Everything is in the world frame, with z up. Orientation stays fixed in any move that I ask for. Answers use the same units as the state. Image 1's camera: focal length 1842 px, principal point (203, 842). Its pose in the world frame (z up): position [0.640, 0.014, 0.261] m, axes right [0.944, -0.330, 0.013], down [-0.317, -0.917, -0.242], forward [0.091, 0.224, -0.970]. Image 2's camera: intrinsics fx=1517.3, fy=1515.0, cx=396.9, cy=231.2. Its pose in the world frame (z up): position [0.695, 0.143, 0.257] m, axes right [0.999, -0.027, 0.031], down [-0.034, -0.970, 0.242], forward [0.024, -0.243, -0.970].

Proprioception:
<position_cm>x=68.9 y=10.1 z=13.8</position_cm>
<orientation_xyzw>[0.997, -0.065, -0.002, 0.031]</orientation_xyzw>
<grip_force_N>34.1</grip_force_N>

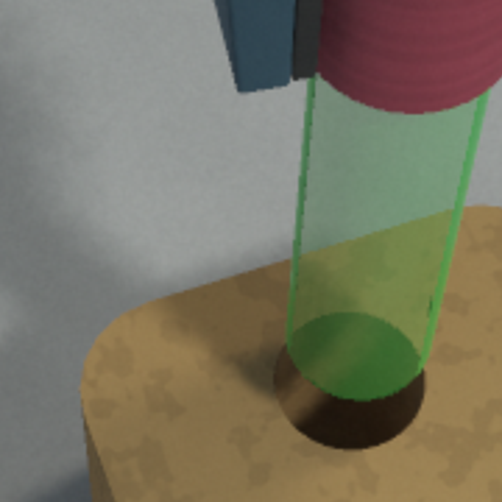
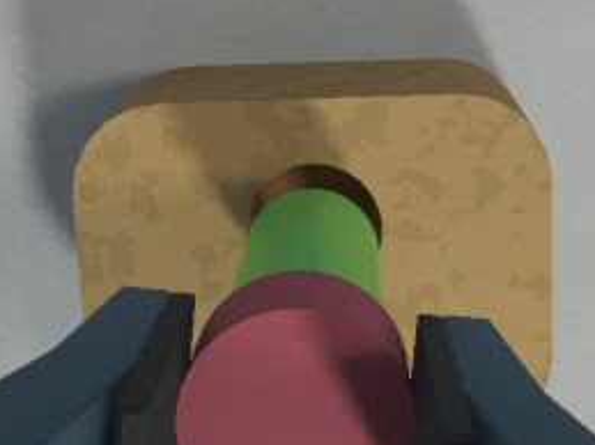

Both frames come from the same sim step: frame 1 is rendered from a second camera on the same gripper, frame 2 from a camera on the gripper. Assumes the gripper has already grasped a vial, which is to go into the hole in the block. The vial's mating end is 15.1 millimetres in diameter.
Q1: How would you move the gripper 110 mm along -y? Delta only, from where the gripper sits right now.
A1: x=0.0 y=-11.0 z=0.0
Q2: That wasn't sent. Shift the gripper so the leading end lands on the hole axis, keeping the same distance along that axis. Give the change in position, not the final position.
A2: x=0.0 y=0.0 z=0.0
